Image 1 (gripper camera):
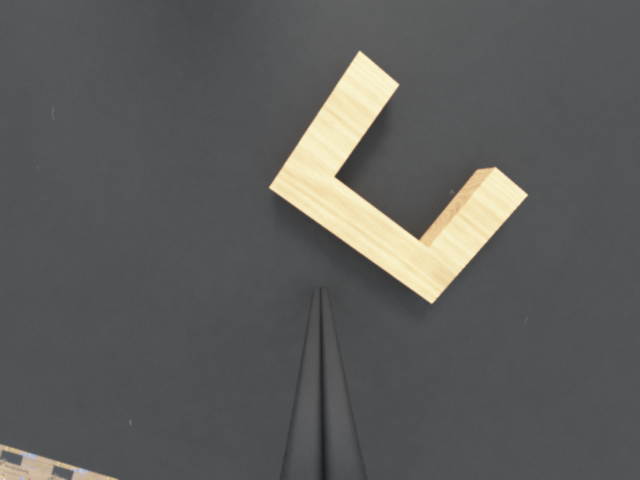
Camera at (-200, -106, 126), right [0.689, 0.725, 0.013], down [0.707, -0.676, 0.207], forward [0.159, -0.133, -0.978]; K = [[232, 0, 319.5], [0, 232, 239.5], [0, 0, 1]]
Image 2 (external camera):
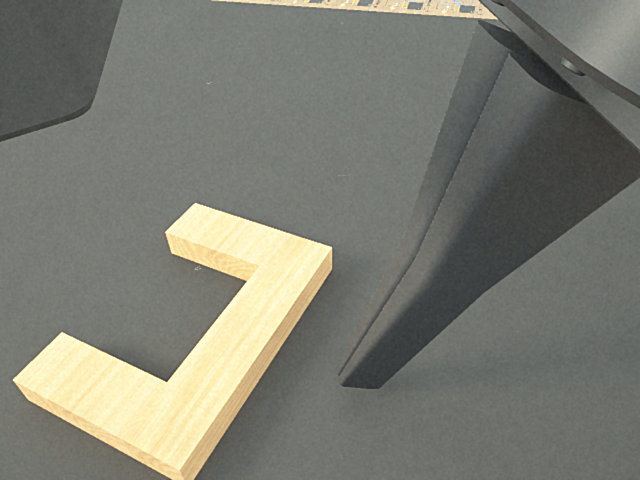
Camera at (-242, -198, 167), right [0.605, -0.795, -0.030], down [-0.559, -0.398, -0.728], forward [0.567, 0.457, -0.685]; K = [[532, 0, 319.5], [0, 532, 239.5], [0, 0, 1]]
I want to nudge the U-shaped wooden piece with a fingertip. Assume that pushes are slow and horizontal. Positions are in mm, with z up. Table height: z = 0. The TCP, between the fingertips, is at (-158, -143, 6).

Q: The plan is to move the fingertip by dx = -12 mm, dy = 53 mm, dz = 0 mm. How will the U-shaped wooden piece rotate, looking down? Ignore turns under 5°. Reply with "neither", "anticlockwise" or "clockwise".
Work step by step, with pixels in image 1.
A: The push goes from (320, 294) to (379, 213).
In image 1, it goes mostly up.
The center of mass is at (386, 202).
The push's line passes through the center of mass.
Pushing up, through the center of mass, slides it with almost no turn.
Answer: neither
